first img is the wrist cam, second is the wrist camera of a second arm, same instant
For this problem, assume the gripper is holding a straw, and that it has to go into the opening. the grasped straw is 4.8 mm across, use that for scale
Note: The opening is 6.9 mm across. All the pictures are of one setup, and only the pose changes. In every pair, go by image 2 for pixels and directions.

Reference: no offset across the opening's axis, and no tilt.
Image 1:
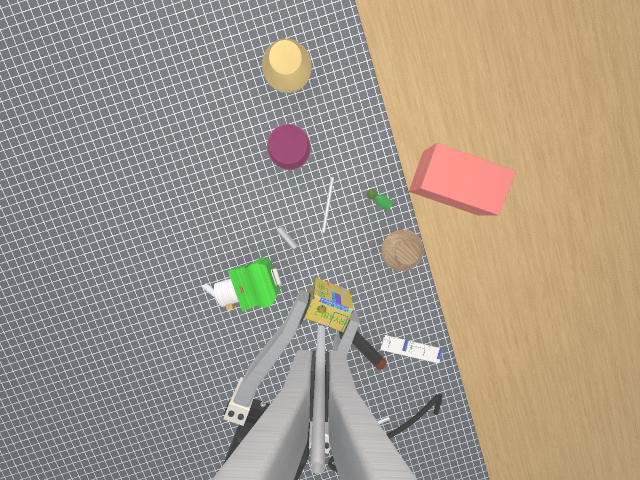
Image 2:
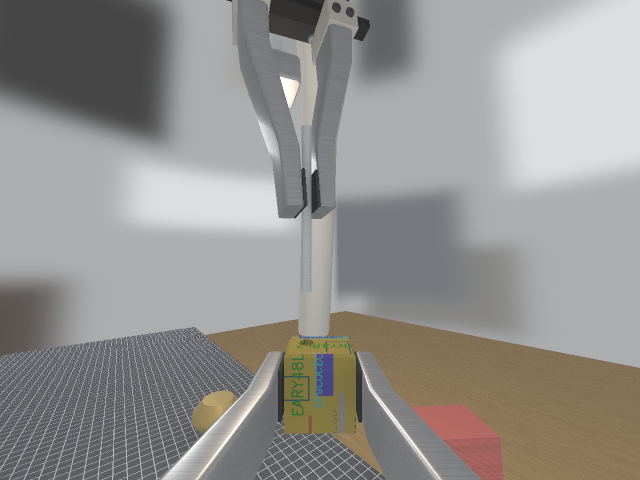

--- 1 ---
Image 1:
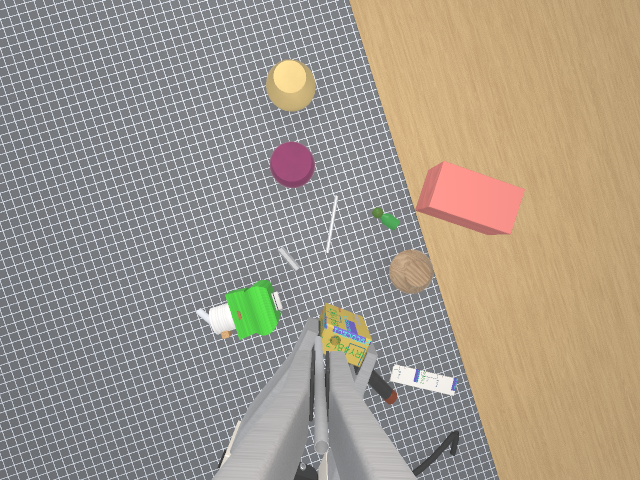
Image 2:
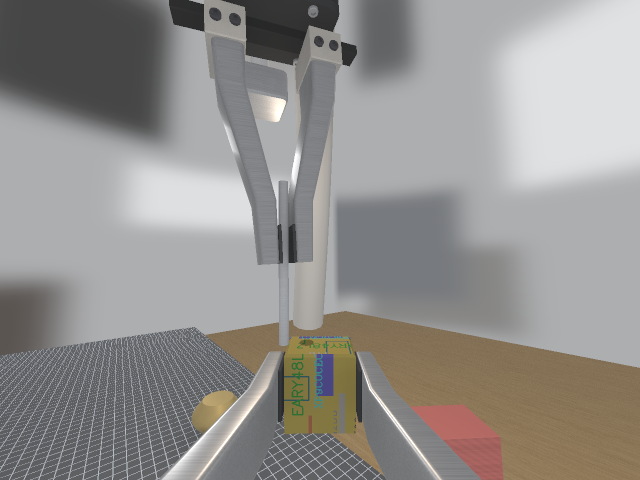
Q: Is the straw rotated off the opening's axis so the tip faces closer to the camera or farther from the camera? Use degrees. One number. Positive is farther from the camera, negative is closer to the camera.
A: -6

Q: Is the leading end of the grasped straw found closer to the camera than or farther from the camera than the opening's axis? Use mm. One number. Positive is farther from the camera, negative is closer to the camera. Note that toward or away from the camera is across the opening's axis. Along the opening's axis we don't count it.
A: -2.1

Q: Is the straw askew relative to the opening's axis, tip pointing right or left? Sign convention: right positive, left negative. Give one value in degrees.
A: 0

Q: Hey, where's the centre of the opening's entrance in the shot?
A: (306,342)

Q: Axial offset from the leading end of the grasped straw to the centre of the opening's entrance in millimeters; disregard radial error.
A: 0.6 mm

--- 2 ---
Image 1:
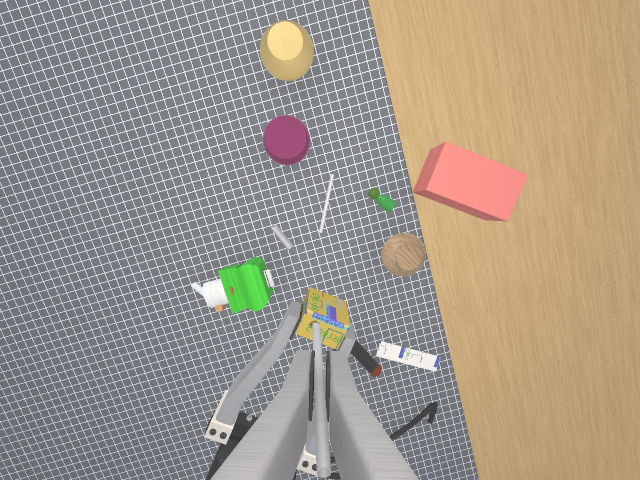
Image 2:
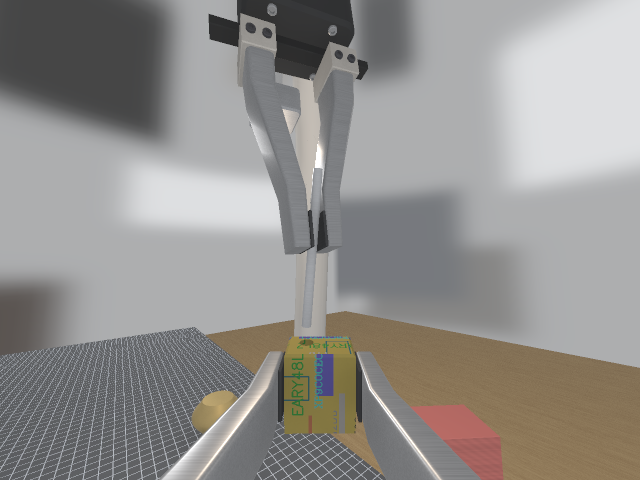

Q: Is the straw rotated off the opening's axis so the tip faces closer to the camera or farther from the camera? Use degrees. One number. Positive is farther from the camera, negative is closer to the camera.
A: 0

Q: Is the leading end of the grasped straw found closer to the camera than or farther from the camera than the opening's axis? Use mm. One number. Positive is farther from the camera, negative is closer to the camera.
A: 4.0

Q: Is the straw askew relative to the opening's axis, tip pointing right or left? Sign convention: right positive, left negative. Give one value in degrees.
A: -4

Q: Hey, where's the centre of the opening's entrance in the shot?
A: (306,342)

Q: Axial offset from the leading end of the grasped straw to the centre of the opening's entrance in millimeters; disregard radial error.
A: 6.5 mm

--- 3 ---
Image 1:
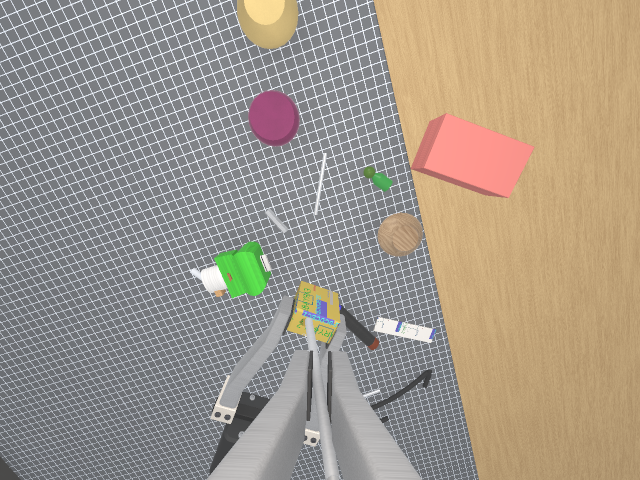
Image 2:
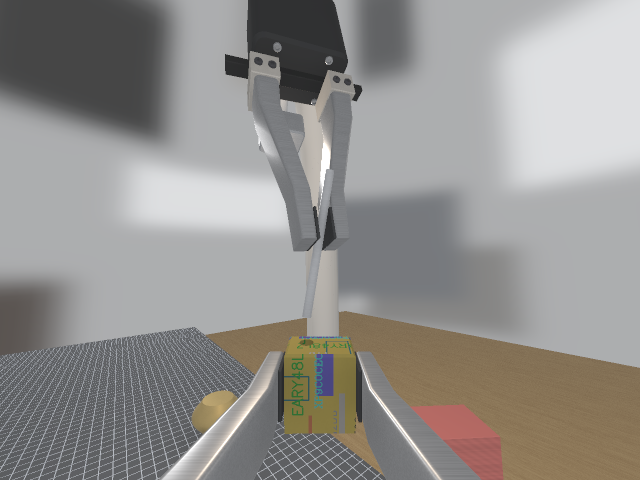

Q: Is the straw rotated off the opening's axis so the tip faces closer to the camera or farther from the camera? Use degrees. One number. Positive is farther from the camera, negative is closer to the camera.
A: -3

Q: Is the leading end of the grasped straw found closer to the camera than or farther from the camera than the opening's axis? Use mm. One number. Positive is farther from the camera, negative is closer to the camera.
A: 9.7

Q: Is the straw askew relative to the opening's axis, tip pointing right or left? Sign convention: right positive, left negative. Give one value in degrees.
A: -9

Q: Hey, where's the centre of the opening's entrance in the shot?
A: (306,342)

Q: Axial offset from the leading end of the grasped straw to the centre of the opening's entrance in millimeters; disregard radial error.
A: 9.3 mm

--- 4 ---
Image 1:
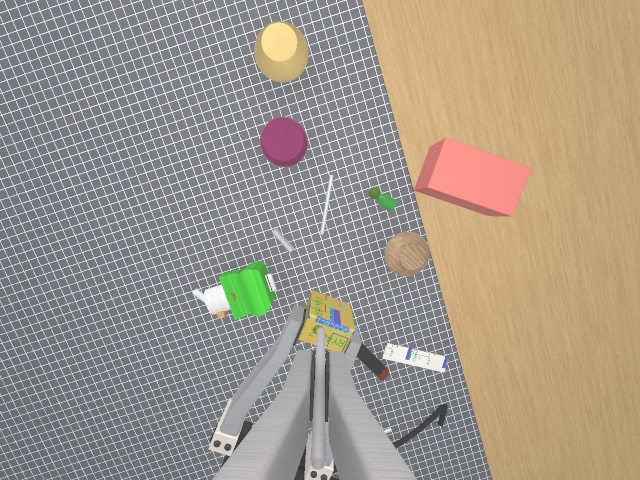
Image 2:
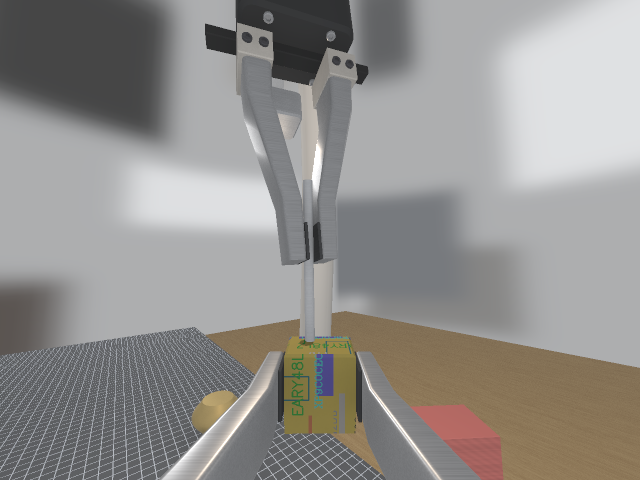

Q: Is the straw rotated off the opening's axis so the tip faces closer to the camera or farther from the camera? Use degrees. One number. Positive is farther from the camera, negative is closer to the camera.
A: -3

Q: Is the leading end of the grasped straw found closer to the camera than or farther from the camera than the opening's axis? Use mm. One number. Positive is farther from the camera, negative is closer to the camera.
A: 0.4

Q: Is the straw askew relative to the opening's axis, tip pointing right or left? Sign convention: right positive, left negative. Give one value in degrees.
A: 1

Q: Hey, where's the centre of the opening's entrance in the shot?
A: (306,342)

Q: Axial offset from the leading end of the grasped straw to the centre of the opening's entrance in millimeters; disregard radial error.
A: 0.9 mm

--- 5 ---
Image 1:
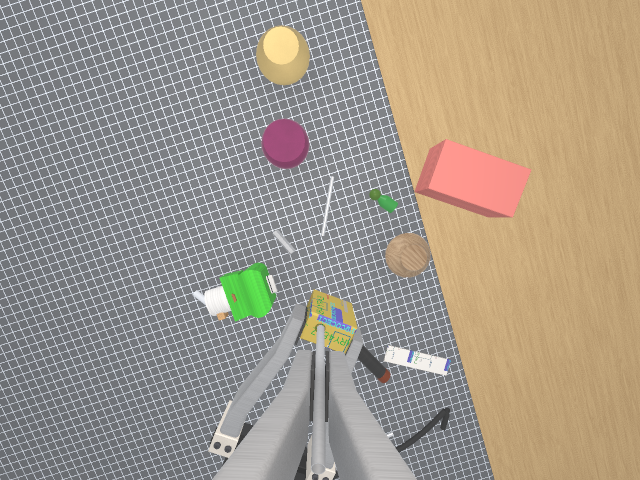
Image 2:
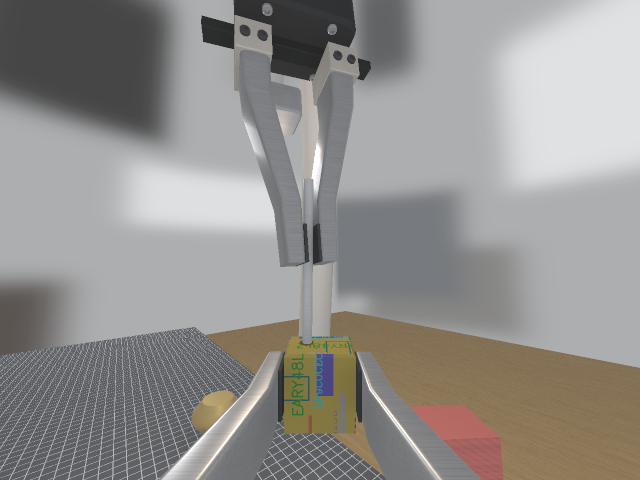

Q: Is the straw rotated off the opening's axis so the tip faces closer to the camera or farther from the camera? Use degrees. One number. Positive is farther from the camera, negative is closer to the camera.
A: 0

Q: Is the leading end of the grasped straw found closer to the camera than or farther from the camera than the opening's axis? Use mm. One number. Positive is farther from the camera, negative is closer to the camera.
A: 0.2

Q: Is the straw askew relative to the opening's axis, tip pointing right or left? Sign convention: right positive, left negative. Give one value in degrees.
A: -1

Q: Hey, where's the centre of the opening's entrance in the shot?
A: (306,342)

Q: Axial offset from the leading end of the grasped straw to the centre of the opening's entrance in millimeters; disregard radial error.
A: 0.2 mm
